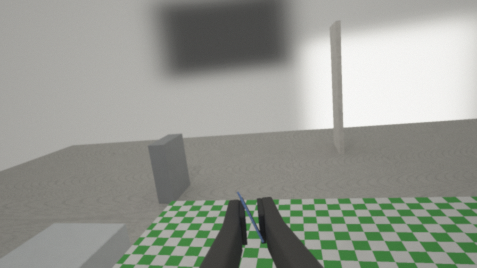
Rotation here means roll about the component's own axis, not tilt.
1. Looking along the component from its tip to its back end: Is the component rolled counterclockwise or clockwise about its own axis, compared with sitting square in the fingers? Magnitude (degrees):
Clockwise, 23 degrees

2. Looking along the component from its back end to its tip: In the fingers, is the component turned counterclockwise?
Yes

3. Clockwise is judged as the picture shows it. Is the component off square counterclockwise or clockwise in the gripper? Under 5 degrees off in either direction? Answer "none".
Counterclockwise
